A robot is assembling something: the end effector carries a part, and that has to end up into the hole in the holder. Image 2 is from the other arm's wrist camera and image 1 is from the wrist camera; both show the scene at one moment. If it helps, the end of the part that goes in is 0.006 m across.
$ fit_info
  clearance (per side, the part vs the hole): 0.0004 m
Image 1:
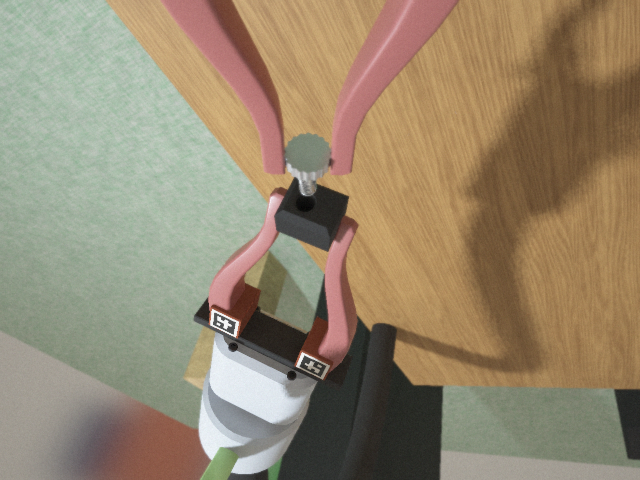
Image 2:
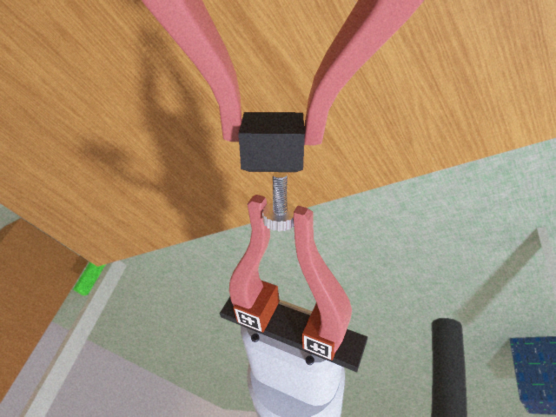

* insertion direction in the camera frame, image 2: [0.00, -0.81, -0.59]
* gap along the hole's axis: 5.8 mm
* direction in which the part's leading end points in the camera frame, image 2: [0.00, -0.81, -0.59]
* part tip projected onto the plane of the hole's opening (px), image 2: (279, 160)
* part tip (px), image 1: (307, 188)
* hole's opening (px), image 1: (305, 202)
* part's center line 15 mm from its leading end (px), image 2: (279, 205)
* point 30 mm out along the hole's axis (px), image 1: (304, 156)
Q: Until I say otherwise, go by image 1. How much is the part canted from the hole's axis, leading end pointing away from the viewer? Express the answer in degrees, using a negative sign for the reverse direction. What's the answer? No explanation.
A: 0
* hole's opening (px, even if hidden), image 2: (279, 164)
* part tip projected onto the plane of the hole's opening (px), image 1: (307, 196)
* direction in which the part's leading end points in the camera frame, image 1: [-0.03, 0.38, 0.93]
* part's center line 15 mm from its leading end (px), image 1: (307, 165)
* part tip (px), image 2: (279, 174)
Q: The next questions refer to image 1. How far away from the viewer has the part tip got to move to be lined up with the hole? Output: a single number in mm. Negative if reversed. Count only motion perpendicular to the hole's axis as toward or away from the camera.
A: -2.3
